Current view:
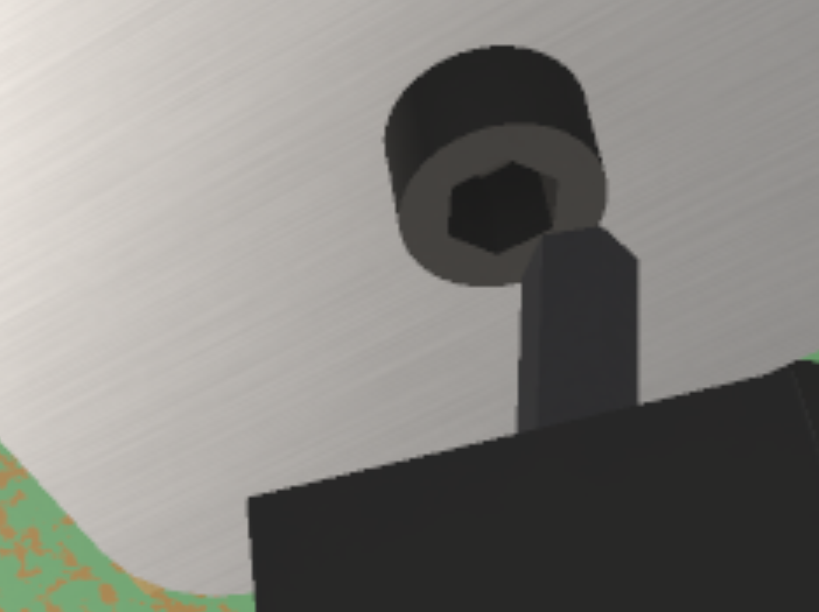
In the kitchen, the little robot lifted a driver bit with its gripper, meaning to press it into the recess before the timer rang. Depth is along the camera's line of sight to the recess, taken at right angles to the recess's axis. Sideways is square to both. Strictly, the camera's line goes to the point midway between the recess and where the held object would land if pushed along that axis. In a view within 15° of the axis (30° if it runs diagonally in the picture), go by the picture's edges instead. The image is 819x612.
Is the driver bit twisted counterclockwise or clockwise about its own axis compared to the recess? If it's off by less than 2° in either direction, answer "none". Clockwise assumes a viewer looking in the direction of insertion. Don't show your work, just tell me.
Clockwise
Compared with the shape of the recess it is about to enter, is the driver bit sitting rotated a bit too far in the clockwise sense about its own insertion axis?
Yes
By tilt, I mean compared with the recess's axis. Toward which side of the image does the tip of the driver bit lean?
Right
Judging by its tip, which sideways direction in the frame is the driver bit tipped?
Right
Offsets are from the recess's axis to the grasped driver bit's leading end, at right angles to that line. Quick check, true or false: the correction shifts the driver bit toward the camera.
False
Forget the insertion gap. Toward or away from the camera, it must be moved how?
Away from the camera
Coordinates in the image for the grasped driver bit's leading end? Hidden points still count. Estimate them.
[579, 263]
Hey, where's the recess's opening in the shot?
[502, 207]
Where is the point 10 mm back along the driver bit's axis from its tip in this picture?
[577, 402]
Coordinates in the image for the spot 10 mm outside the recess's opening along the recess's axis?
[530, 335]
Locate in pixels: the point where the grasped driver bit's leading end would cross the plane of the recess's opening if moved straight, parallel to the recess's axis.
[559, 179]
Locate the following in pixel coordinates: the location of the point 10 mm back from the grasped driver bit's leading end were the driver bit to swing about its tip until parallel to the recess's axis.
[613, 400]
